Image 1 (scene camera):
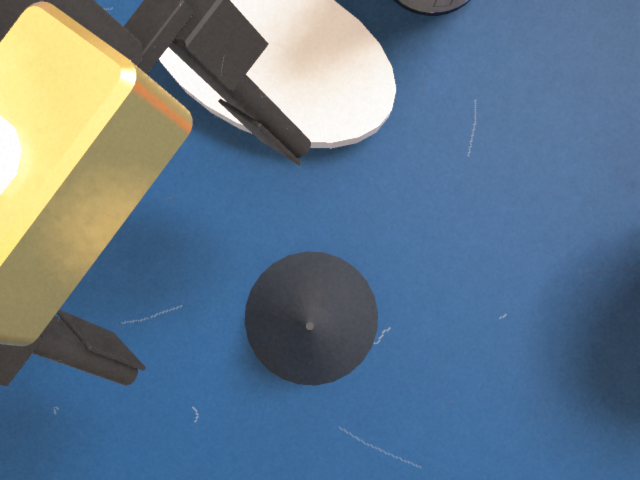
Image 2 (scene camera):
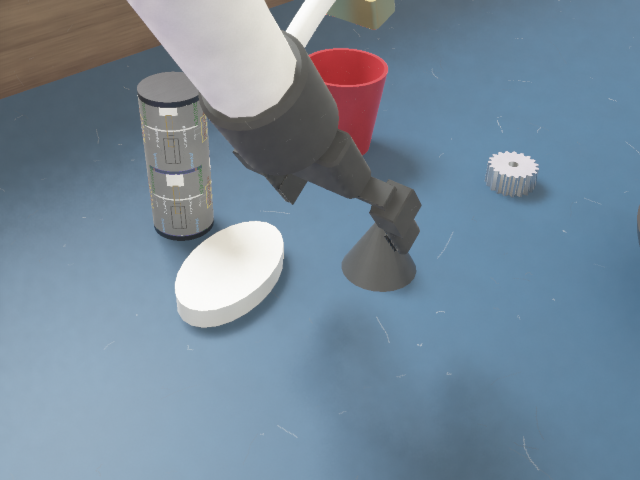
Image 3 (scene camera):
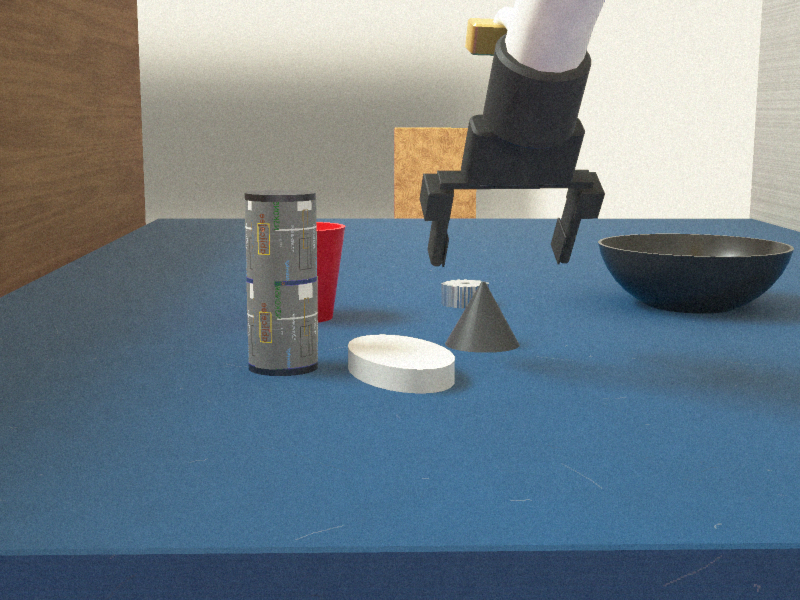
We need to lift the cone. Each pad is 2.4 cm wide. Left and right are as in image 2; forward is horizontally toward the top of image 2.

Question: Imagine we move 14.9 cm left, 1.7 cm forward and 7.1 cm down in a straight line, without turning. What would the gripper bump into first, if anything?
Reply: The oval plastic block
